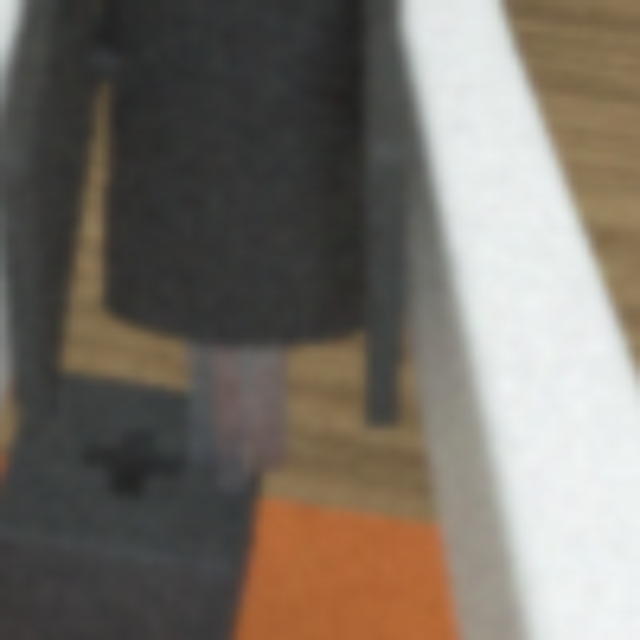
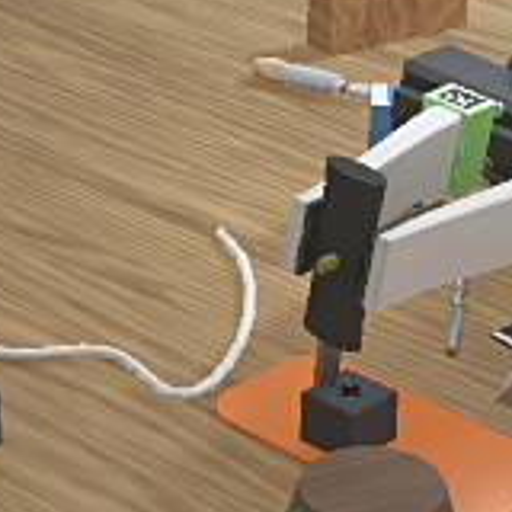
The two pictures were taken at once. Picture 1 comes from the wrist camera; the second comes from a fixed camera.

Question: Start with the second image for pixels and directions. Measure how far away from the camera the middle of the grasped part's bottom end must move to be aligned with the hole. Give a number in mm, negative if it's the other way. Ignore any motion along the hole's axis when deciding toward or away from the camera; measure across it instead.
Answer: -4.2
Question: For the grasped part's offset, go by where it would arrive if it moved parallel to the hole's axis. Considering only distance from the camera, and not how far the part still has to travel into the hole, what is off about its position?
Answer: It is too far from the camera
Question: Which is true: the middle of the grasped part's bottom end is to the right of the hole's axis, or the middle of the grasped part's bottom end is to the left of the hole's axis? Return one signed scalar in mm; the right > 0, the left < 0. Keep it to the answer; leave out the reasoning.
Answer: -7.0
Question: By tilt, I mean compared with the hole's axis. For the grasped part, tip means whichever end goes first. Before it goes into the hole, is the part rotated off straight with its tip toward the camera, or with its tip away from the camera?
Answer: It's rotated with its tip away from the camera.
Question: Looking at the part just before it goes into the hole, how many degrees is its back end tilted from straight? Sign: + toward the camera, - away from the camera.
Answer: +2.4°
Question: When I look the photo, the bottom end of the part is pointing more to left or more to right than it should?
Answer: left
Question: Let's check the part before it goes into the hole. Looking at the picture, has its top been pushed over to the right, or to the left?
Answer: Right
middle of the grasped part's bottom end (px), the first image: (238, 460)
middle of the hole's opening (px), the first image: (132, 460)
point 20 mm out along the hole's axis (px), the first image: (153, 250)
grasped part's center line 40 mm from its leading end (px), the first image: (232, 24)
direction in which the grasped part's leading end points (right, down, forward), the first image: [-0.03, 0.89, 0.46]
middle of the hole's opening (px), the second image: (349, 390)
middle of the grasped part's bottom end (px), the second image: (324, 380)
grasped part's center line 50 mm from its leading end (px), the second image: (348, 225)
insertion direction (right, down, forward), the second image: [-0.02, 0.91, 0.42]
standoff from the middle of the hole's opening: 0.5 mm
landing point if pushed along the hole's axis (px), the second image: (324, 382)
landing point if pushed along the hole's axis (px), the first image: (238, 465)
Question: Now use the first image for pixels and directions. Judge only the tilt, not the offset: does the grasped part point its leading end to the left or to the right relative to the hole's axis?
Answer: right
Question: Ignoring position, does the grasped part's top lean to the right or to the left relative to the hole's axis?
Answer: left
